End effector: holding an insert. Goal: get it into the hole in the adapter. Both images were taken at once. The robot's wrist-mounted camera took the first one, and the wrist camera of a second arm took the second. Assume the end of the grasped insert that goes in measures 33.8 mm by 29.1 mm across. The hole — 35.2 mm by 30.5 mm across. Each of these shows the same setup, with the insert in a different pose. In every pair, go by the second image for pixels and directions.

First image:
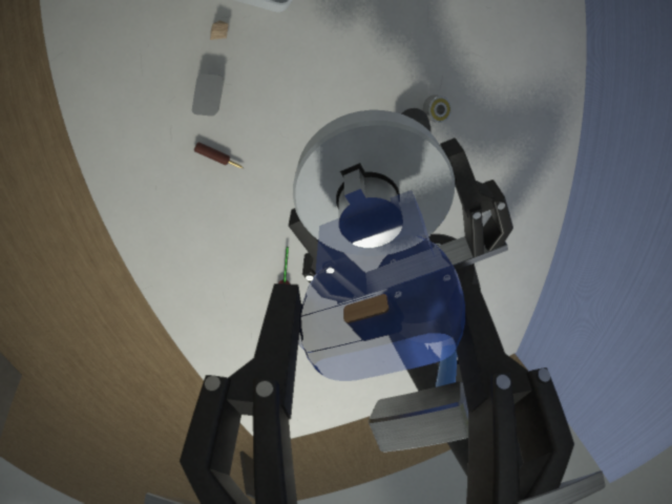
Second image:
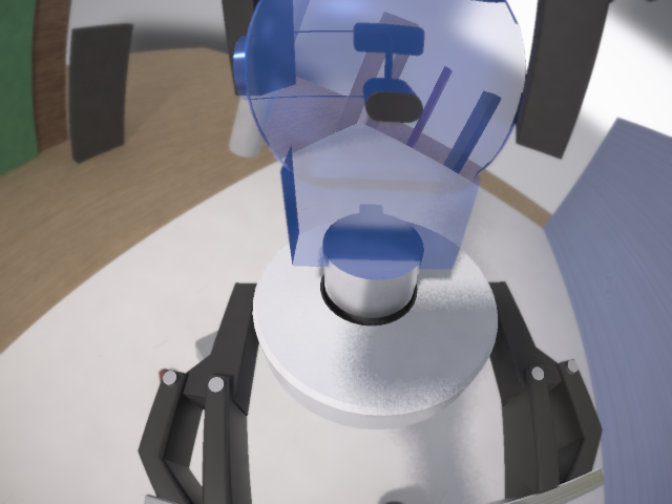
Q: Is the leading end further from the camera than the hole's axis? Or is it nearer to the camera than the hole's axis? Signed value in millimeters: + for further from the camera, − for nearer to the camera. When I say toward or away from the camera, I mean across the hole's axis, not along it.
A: -0.1

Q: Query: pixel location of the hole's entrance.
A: (369, 285)

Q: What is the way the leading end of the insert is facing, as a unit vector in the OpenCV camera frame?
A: [-0.01, 0.74, 0.68]

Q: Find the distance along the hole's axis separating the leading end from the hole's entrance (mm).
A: 1.1 mm

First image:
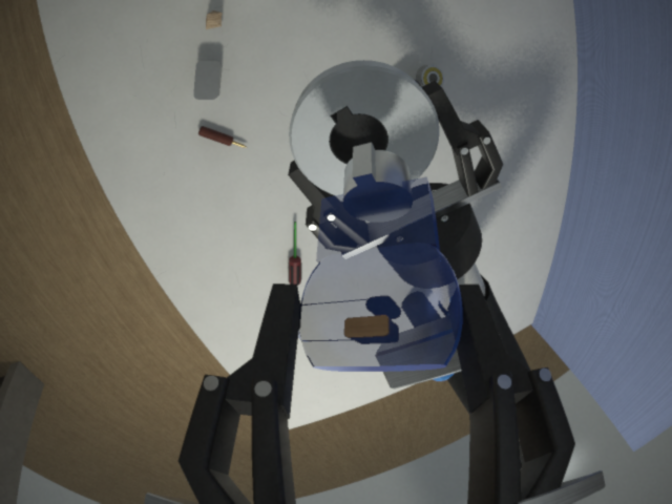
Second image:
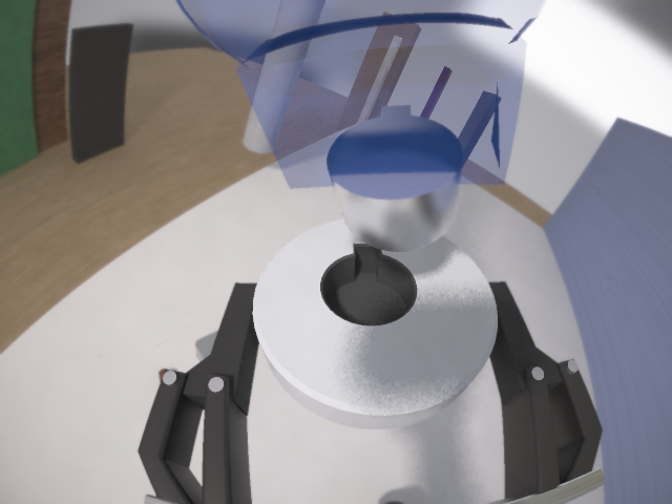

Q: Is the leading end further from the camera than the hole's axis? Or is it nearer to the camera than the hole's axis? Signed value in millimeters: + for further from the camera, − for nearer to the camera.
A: -1.6

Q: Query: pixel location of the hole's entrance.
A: (369, 285)

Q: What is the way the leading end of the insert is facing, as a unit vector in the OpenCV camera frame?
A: [0.21, 0.56, 0.81]

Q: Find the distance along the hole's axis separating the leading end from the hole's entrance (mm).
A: 33.0 mm

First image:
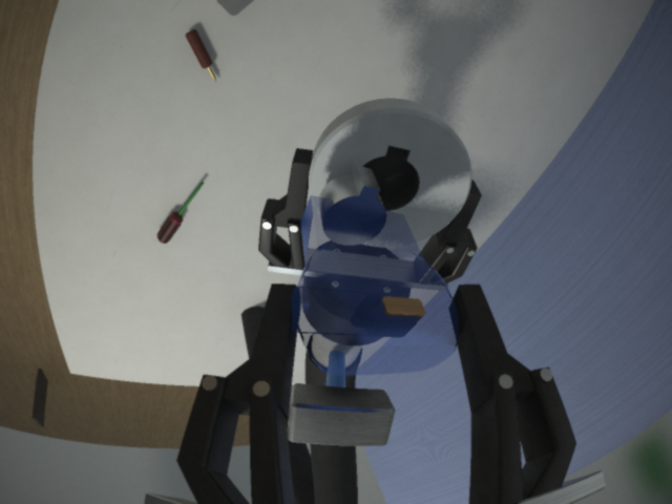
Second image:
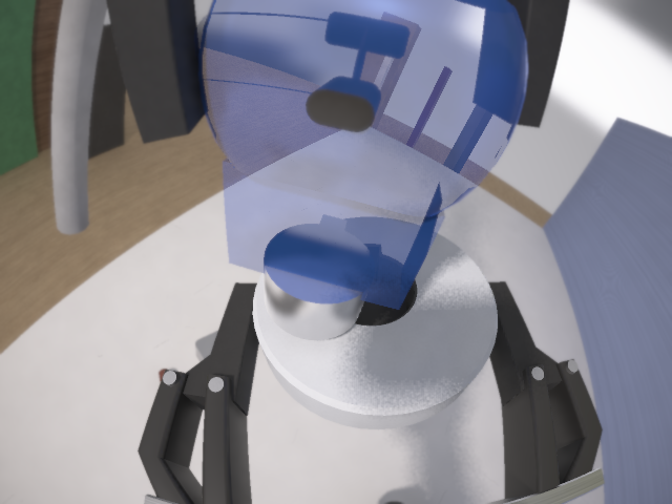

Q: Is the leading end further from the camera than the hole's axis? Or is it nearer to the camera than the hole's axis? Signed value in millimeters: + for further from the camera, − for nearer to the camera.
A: -9.2

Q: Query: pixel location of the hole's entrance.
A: (369, 285)

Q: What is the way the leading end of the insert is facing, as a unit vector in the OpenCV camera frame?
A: [-0.18, 0.72, 0.67]

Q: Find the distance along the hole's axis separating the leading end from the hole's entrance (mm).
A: 3.3 mm

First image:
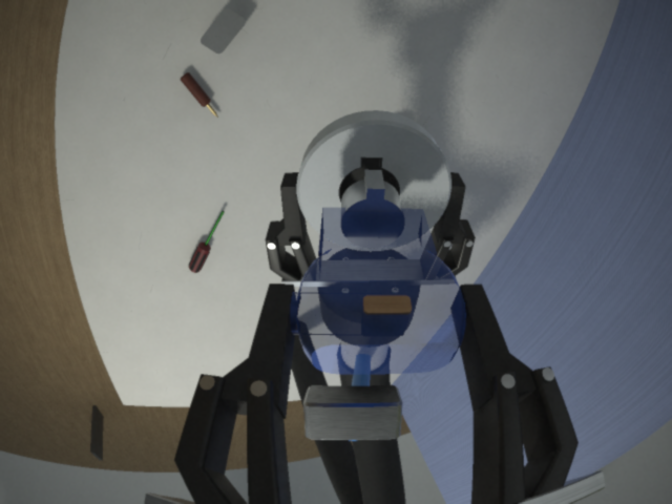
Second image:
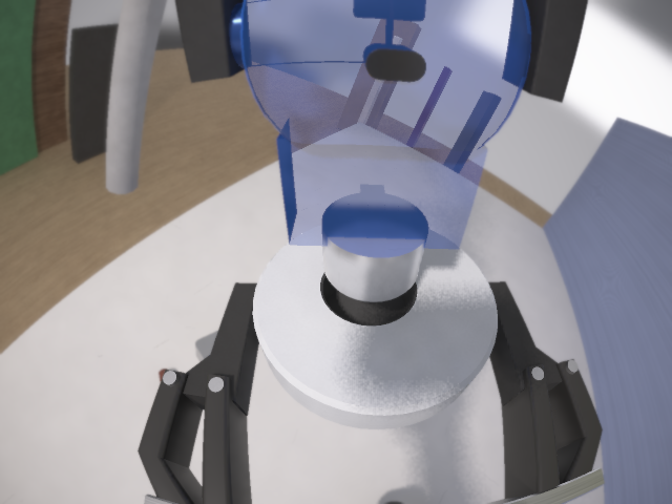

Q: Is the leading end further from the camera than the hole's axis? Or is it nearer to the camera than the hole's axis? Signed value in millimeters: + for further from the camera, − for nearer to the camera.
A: 0.0

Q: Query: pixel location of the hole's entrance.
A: (369, 285)

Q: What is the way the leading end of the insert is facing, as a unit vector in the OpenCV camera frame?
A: [0.00, 0.74, 0.68]

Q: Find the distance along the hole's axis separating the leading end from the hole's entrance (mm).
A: 8.6 mm

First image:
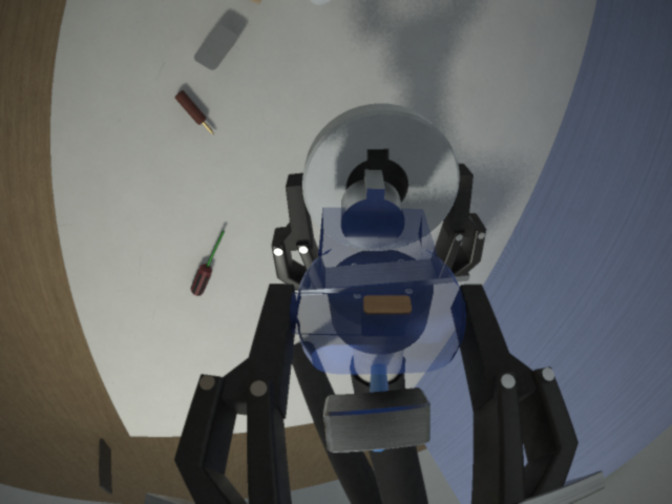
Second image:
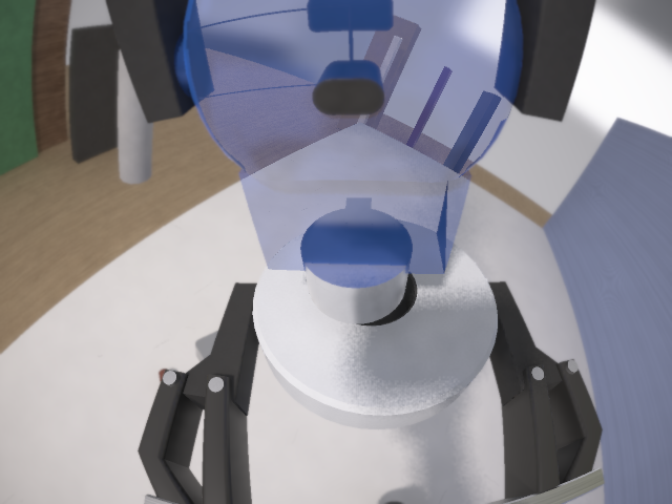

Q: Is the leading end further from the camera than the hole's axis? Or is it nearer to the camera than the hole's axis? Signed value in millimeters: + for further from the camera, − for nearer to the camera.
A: -5.5

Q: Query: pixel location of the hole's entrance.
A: (369, 285)

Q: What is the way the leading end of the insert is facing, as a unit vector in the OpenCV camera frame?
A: [0.05, 0.68, 0.73]

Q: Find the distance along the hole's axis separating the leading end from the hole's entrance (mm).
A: 6.2 mm
